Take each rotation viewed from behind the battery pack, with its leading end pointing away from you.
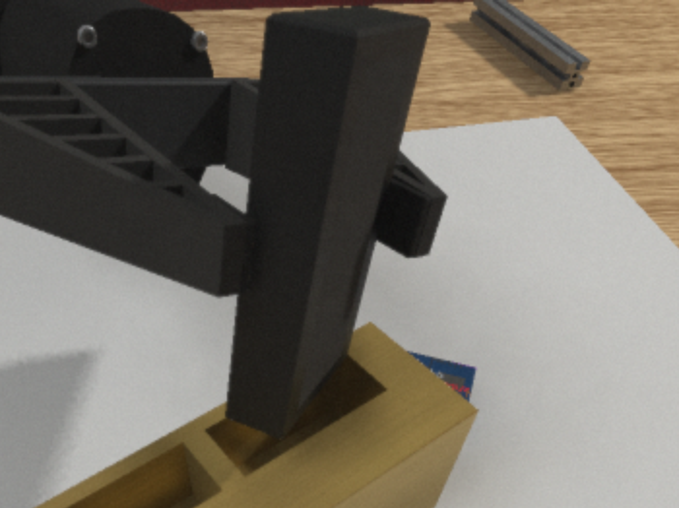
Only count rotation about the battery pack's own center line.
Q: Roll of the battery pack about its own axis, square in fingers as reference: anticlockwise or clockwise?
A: anticlockwise
